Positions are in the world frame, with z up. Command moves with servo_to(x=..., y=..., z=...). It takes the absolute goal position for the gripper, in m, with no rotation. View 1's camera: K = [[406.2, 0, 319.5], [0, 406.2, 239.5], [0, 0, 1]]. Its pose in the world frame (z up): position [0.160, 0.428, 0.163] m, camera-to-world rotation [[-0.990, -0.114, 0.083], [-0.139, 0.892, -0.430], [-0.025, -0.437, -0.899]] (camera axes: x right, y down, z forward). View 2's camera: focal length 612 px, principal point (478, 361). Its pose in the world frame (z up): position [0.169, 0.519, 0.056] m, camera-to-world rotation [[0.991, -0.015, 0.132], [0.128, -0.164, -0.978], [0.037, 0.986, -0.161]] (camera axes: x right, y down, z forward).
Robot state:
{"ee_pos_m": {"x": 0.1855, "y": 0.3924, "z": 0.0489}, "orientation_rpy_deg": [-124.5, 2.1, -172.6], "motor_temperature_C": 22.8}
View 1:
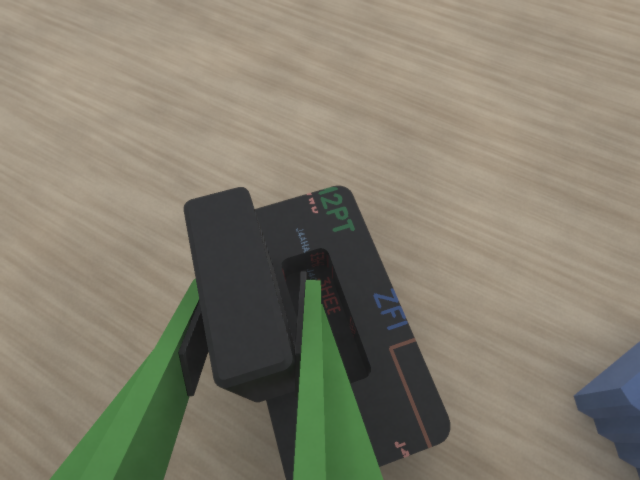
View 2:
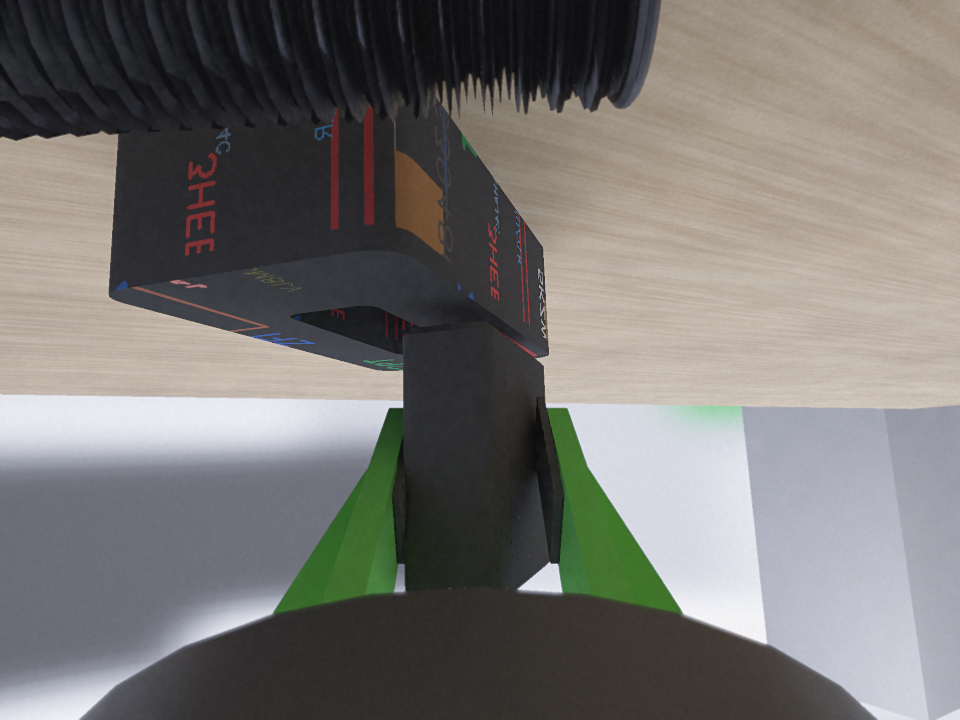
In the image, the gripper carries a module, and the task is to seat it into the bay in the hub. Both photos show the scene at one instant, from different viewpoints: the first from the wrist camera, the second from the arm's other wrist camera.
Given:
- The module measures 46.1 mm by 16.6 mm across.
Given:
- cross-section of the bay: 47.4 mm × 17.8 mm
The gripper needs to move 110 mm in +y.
servo_to(x=0.1855, y=0.5024, z=0.0489)
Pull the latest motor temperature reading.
22.8 C
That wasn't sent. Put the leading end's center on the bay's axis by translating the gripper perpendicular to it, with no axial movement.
servo_to(x=0.1664, y=0.3855, z=0.0489)
